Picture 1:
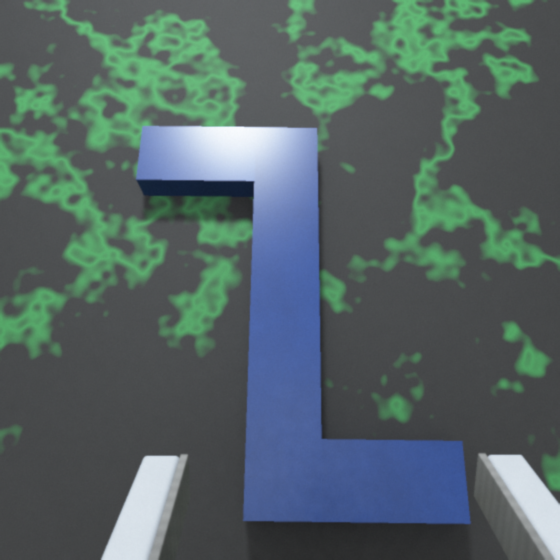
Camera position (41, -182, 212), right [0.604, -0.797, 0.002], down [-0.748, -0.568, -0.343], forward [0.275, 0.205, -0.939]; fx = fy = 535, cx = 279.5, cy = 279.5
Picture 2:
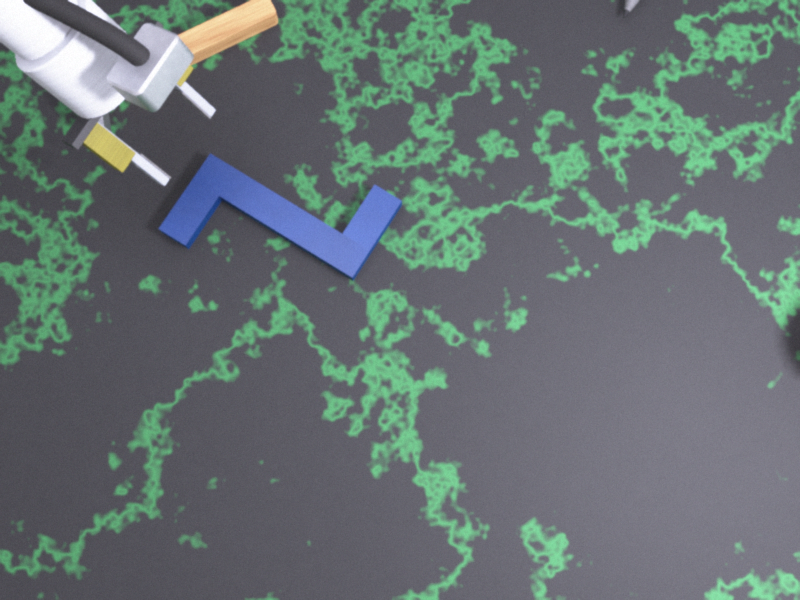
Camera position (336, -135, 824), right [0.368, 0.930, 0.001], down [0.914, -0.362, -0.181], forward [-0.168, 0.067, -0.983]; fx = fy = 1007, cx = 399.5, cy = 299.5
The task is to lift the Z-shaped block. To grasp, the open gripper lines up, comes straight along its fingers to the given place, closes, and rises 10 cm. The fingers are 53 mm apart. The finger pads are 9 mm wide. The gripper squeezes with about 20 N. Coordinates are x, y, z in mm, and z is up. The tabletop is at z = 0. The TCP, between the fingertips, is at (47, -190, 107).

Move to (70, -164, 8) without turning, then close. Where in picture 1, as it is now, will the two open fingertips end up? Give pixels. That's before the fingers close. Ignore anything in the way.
(216, 378) and (355, 378)

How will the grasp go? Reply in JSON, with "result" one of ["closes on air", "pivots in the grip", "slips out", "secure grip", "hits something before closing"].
{"result": "secure grip"}
